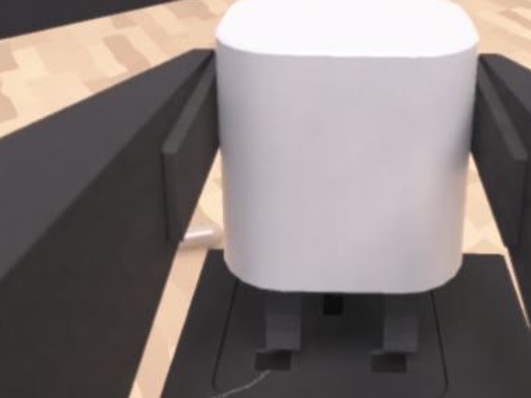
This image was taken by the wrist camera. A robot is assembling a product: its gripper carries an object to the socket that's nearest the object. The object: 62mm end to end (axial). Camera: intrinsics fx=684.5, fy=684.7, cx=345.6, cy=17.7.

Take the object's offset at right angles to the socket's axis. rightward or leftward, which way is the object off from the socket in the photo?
rightward
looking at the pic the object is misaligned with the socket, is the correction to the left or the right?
to the left
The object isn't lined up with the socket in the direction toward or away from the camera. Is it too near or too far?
Too far
